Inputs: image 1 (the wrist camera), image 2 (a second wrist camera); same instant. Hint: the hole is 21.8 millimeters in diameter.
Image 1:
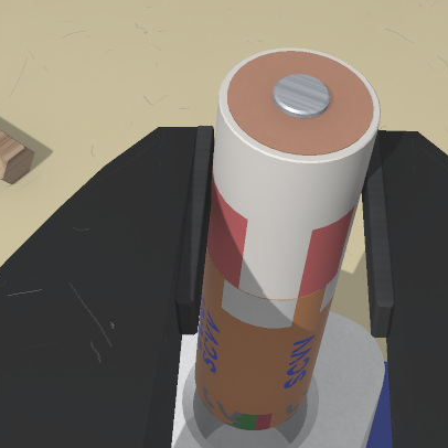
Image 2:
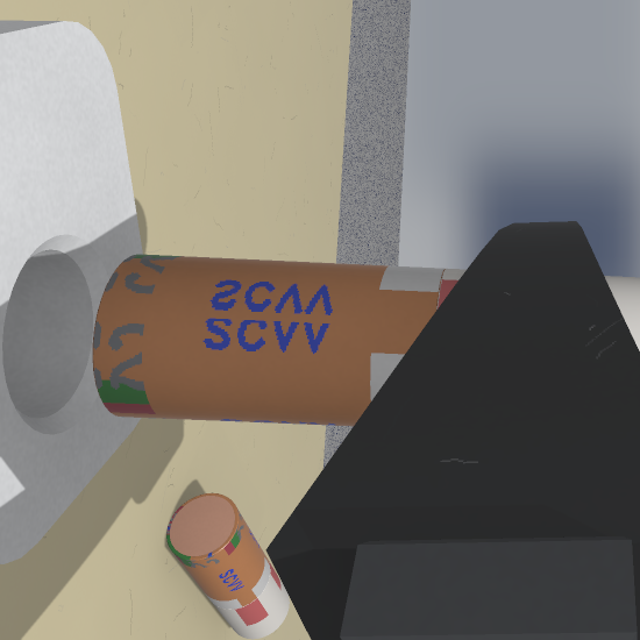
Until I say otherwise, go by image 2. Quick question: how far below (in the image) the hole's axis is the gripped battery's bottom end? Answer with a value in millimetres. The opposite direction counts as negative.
0.1

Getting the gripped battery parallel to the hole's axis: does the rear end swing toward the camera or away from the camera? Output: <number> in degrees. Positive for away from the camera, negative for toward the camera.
-2

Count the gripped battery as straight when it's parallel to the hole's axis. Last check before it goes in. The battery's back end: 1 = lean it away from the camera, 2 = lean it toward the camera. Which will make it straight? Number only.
2

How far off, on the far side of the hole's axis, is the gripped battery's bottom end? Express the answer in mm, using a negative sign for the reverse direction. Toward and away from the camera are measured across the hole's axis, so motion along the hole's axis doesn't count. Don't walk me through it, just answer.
-0.1

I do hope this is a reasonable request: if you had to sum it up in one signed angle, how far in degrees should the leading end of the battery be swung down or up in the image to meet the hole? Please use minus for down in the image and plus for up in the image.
-2°

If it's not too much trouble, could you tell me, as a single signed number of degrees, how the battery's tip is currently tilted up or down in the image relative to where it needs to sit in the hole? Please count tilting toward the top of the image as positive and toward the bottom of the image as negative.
+2°
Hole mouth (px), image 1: [251, 396]
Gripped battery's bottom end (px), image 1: [252, 374]
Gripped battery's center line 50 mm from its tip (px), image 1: [283, 198]
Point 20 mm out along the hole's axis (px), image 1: [254, 340]
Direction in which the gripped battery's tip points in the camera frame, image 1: [-0.12, 0.75, 0.65]
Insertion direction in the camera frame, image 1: [-0.07, 0.76, 0.65]
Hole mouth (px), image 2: [64, 333]
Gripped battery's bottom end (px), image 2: [130, 334]
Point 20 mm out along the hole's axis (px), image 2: [217, 334]
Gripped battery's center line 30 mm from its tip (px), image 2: [361, 344]
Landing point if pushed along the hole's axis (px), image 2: [64, 334]
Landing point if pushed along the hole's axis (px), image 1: [251, 397]
